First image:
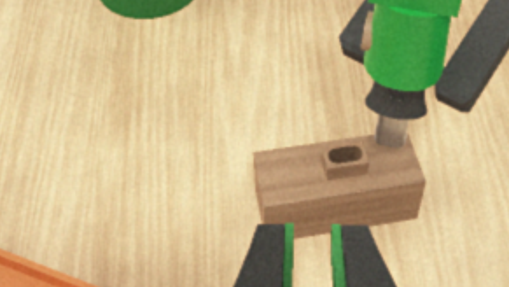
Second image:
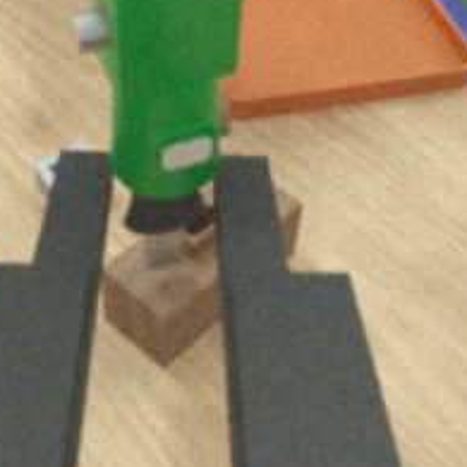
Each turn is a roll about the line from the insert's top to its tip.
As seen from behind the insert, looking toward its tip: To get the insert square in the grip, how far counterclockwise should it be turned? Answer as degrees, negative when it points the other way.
-22
